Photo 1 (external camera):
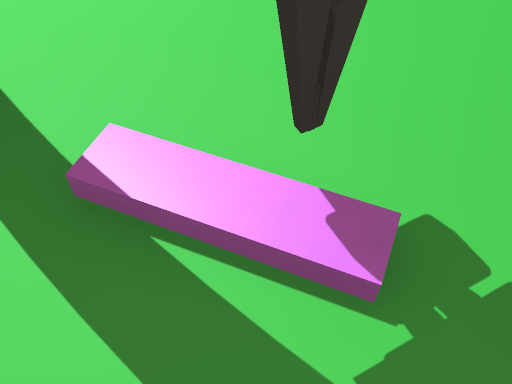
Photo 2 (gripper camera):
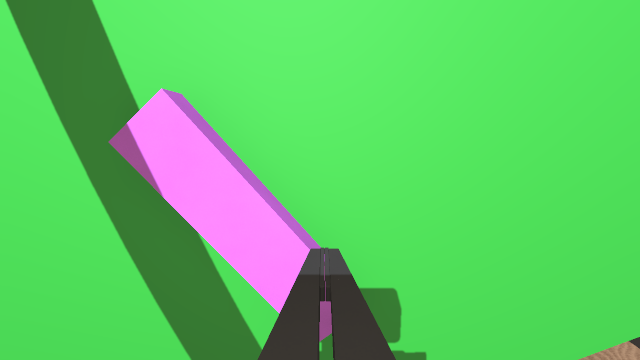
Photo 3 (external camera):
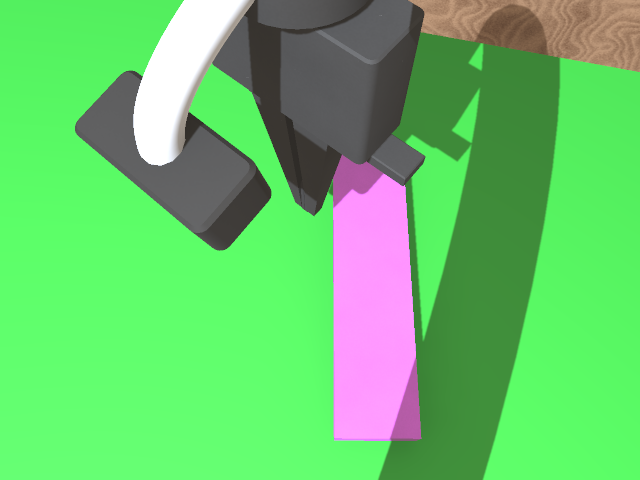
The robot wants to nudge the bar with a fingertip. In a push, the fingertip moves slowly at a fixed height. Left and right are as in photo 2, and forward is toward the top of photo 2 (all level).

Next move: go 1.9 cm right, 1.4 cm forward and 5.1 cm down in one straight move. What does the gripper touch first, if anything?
The table
